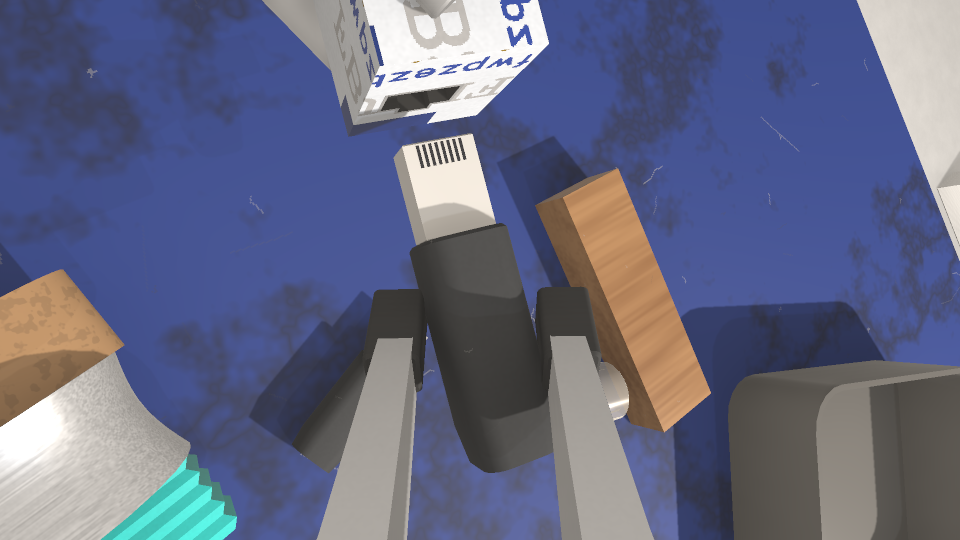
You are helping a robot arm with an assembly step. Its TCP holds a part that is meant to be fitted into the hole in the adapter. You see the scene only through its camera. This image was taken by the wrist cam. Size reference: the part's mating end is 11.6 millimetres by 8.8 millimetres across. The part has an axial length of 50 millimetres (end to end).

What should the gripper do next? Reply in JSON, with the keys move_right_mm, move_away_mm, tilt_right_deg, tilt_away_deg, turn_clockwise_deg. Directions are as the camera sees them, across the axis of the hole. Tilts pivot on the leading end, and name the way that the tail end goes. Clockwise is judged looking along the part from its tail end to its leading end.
{"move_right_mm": 0.0, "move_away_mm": 0.1, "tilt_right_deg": 0, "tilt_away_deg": 0, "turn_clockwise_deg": 0}
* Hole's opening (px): (419, 98)
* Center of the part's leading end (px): (432, 144)
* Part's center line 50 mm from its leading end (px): (512, 450)
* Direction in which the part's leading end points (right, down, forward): [-0.25, -0.97, 0.00]
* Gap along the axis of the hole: 7.6 mm
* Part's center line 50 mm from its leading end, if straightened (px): (511, 450)
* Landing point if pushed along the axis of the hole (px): (420, 98)
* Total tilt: 0°
